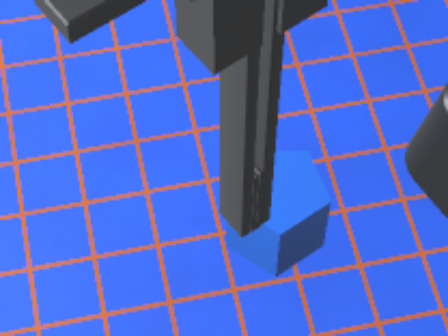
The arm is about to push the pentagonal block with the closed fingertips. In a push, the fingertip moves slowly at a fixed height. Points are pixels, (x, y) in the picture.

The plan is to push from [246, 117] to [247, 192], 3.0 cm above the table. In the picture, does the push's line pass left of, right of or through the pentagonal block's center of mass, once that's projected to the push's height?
Left of it

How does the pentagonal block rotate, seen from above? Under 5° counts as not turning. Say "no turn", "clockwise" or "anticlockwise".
anticlockwise
